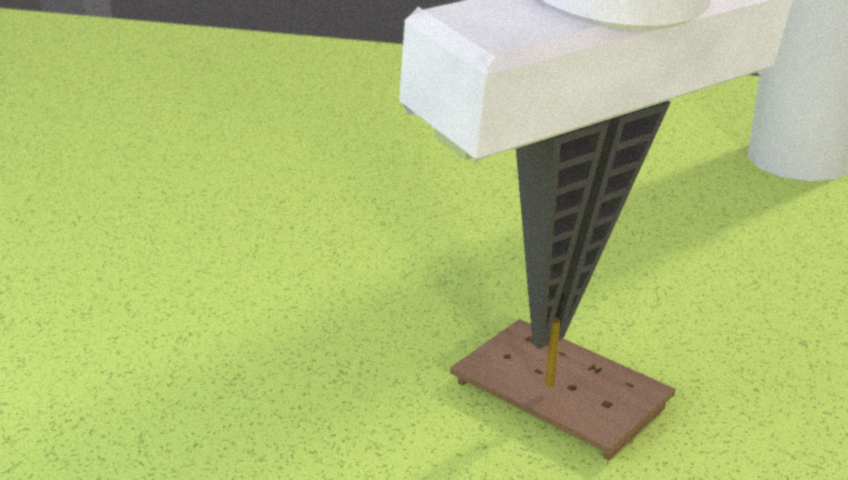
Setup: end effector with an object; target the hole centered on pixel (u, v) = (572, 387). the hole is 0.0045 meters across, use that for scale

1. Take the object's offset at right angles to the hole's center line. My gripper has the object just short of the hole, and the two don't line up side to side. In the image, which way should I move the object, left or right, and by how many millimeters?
Right, 9.8 mm
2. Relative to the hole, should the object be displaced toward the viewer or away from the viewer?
Away from the viewer
